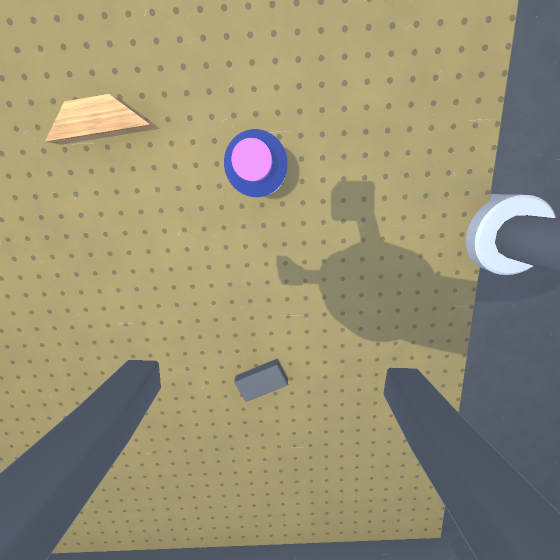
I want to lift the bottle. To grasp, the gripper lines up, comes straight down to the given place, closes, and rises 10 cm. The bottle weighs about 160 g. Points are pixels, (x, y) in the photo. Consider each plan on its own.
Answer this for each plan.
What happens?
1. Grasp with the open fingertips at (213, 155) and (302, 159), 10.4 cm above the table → It's held firmly, and lifts cleanly.
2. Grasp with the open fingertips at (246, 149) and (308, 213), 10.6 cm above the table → A finger hits the bottle on the way in.
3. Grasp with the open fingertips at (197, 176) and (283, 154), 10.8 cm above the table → It's held firmly, and lifts cleanly.
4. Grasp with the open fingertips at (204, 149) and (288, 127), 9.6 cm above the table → It slips out of the fingers as they lift.
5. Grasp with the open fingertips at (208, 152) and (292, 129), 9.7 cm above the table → It slips out of the fingers as they lift.
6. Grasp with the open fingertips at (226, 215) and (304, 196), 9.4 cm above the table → The fingers miss it, and close on air.
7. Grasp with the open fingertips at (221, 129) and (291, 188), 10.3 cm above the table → It's held firmly, and lifts cleanly.
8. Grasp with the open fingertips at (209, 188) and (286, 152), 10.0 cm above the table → It's held firmly, and lifts cleanly.
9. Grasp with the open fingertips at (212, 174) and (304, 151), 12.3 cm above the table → It's held firmly, and lifts cleanly.
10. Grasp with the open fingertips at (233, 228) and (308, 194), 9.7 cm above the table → The fingers miss it, and close on air.
